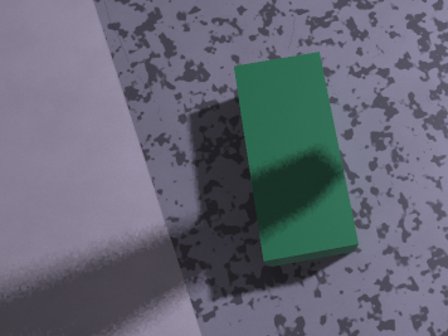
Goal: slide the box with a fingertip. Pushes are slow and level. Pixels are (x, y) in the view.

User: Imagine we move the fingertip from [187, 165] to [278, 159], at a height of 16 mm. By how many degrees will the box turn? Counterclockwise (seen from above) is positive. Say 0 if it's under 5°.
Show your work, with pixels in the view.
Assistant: In the view, it goes mostly right.
The center of mass is at [295, 160].
The push's line passes through the center of mass.
Pushing right, through the center of mass, slides it with almost no turn.
Answer: 0
